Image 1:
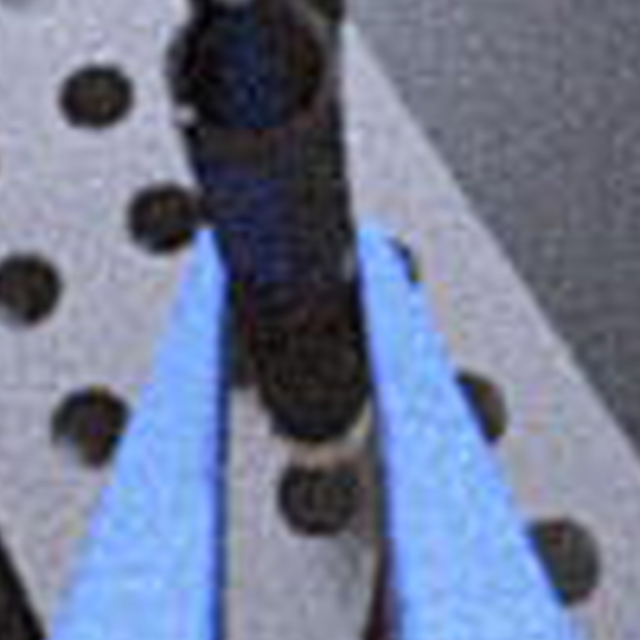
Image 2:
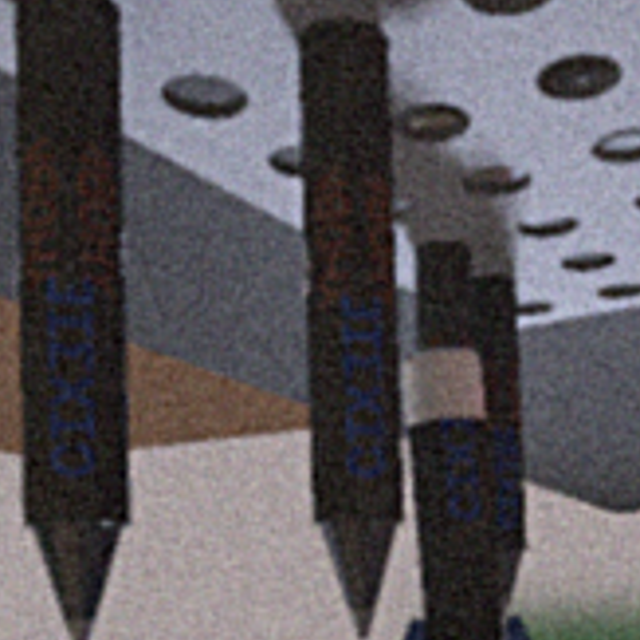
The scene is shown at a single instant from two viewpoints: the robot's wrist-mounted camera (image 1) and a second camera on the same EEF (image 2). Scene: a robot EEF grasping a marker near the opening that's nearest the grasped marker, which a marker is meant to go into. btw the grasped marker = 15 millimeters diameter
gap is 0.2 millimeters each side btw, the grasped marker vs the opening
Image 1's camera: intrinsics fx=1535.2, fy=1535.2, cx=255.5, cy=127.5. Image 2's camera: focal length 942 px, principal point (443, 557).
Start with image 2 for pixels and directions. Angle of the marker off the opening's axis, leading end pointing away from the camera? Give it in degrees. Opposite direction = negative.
0
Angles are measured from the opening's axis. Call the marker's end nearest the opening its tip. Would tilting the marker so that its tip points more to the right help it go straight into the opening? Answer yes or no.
yes
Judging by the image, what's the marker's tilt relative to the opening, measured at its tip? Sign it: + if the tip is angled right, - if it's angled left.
-3°
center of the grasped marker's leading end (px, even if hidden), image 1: (318, 419)
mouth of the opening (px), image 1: (318, 493)
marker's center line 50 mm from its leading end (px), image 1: (297, 308)
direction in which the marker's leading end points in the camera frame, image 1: [0.09, 0.44, 0.90]
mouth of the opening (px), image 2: (431, 123)
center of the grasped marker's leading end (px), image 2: (439, 356)
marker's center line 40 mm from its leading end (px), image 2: (458, 566)
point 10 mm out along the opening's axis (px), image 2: (433, 175)
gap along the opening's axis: 45 mm
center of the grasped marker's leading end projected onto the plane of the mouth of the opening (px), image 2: (431, 126)
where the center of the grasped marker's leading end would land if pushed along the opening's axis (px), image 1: (318, 487)
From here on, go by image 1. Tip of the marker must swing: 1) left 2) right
1
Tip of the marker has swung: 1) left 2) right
2
